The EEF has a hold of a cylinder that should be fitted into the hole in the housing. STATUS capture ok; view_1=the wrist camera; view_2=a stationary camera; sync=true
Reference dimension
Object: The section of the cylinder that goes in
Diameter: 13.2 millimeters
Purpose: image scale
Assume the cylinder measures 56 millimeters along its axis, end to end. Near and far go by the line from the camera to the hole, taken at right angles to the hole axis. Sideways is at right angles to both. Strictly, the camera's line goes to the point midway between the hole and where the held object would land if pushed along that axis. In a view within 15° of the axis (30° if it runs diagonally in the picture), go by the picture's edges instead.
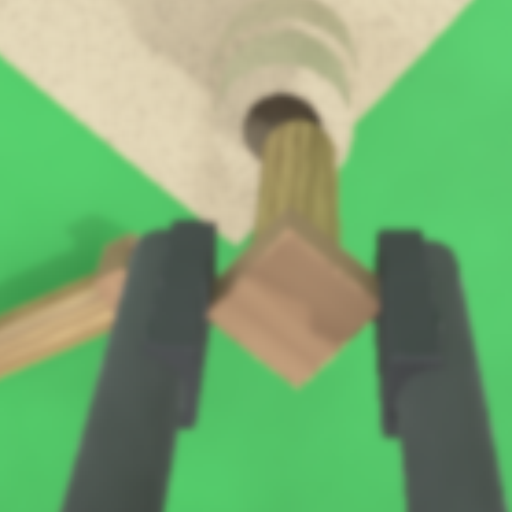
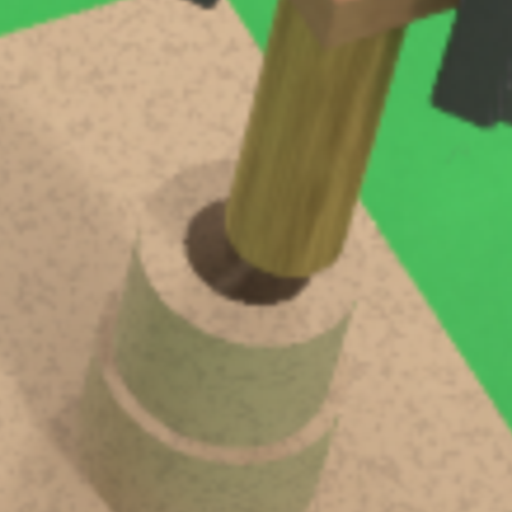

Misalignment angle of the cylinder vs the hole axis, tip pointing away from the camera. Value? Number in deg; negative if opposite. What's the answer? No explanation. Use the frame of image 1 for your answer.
0
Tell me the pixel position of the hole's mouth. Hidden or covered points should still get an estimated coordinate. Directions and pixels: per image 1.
(282, 130)
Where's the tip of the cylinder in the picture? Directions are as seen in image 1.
(299, 153)
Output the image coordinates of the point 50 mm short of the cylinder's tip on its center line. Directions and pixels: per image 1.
(294, 291)
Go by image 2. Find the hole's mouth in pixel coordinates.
(250, 250)
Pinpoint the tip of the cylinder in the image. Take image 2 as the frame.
(282, 234)
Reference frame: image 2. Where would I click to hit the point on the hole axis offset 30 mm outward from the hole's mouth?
(293, 91)
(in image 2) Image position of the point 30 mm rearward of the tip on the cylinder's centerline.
(327, 70)
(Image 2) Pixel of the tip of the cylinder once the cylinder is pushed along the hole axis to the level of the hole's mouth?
(272, 271)
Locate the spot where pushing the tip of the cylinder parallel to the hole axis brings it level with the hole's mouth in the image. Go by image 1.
(300, 138)
